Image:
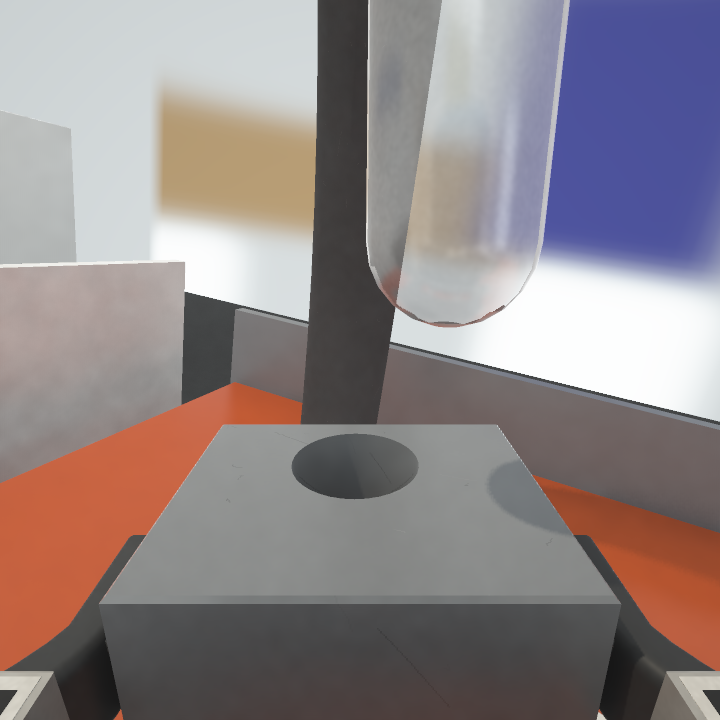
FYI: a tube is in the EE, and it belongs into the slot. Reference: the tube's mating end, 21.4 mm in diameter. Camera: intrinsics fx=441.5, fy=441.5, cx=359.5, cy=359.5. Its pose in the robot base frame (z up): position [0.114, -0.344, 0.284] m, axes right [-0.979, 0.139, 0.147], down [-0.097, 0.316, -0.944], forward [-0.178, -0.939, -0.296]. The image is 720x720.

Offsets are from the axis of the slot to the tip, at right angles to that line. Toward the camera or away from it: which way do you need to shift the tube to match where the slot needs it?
Away

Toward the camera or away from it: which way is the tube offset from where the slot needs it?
Toward

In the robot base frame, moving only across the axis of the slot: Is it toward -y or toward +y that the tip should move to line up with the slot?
-y

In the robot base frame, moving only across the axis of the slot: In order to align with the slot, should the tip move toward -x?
No

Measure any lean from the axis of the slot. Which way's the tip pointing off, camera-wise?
Toward the camera.

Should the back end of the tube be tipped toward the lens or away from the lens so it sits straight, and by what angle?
Toward the lens, 2°

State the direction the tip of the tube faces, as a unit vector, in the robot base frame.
[-0.13, 0.06, -0.99]

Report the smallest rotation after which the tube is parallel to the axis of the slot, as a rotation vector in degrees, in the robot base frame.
[-1, 1, 0]

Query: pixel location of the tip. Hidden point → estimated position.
(446, 324)

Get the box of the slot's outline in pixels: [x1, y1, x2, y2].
[291, 433, 418, 498]

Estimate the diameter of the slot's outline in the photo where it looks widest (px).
127

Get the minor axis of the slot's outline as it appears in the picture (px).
65

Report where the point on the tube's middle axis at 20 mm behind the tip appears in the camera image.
(456, 159)

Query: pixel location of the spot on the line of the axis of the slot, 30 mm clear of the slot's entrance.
(354, 294)

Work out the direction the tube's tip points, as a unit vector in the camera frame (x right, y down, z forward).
[-0.01, 0.96, 0.26]

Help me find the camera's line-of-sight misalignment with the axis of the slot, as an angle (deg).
60

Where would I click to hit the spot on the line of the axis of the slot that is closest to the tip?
(354, 306)

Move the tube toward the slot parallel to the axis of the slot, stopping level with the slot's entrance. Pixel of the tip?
(435, 507)

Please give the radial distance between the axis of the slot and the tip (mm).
18.2
